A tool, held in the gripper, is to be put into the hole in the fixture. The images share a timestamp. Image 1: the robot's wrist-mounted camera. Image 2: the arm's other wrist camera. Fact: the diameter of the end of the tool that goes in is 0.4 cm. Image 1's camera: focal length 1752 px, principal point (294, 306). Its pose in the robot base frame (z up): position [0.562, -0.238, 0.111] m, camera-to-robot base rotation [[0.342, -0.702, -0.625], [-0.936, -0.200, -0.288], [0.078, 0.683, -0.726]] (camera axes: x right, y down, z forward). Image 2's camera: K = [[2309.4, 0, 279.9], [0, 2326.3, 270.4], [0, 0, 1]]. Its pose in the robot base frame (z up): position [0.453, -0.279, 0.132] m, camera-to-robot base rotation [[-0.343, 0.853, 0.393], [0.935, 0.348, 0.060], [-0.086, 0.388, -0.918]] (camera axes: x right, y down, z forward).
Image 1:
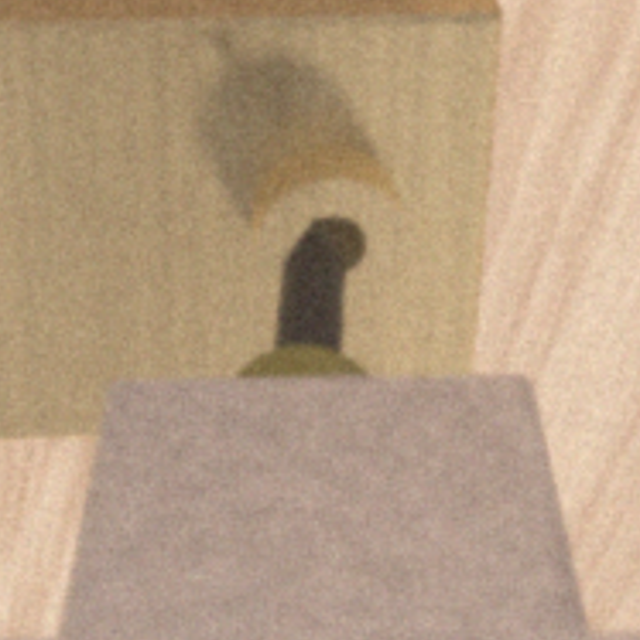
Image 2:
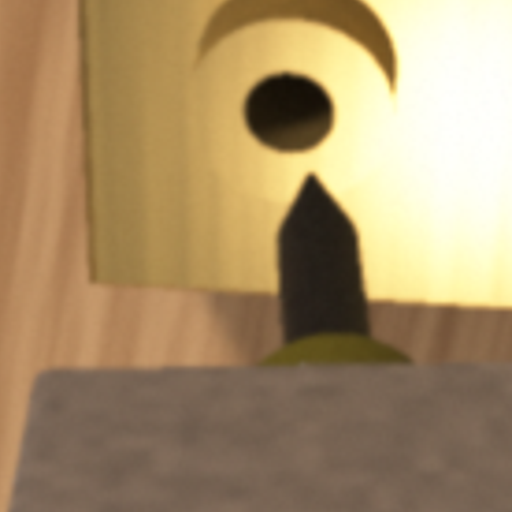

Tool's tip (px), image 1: (316, 221)
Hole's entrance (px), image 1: (332, 246)
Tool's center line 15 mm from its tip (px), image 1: (308, 352)
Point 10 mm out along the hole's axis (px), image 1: (348, 327)
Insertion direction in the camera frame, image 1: [-0.08, -0.54, 0.84]
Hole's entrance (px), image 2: (289, 113)
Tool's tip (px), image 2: (311, 176)
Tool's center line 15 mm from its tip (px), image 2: (327, 346)
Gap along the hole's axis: 1 mm
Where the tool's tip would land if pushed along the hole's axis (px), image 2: (313, 163)
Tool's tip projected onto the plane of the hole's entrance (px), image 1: (314, 211)
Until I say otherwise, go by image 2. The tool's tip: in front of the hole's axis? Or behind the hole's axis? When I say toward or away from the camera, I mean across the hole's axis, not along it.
Behind
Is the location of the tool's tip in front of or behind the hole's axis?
Behind
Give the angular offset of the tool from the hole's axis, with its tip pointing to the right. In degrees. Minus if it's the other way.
-7
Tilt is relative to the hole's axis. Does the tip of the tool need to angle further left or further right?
Further right
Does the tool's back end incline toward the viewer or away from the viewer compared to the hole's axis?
Toward
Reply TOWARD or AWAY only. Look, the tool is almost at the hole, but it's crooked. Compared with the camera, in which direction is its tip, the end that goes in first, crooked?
AWAY
